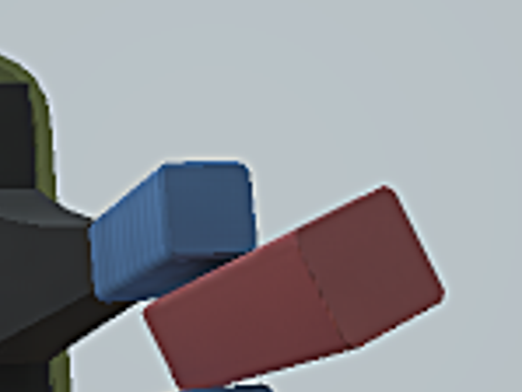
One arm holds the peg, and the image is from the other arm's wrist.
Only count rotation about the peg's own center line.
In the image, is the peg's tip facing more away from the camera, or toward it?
Toward

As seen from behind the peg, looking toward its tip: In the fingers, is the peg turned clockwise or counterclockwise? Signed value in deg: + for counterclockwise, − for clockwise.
-22
